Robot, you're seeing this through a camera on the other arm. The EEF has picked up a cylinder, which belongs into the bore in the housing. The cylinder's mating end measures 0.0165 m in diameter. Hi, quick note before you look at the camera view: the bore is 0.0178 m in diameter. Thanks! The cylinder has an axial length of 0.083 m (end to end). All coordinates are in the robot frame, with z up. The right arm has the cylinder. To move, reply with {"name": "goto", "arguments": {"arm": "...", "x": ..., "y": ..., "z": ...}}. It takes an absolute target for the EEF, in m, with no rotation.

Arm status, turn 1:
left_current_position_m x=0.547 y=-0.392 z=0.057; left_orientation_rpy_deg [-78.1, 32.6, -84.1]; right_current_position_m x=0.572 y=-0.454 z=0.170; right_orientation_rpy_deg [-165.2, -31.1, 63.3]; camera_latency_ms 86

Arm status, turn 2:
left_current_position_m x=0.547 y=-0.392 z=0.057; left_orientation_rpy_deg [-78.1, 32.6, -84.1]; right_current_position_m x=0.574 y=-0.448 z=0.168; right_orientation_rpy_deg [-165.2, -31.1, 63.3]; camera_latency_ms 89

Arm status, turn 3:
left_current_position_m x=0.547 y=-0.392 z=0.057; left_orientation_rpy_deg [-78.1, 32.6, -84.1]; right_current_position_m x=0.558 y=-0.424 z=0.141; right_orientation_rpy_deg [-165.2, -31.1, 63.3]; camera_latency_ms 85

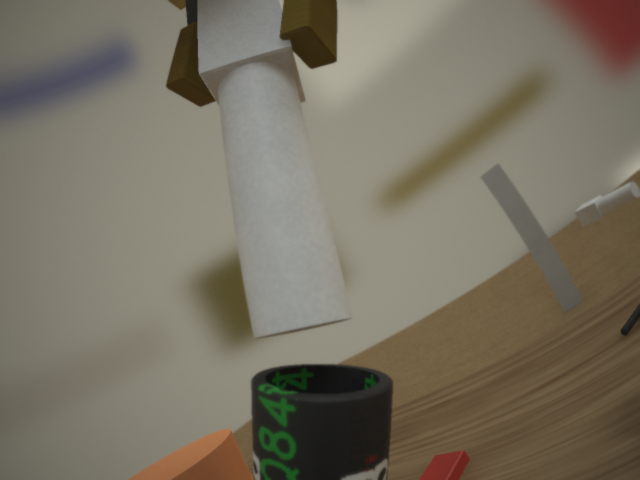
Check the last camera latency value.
85 ms

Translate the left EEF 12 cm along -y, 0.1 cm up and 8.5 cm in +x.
{"name": "goto", "arguments": {"arm": "left", "x": 0.632, "y": -0.512, "z": 0.058}}
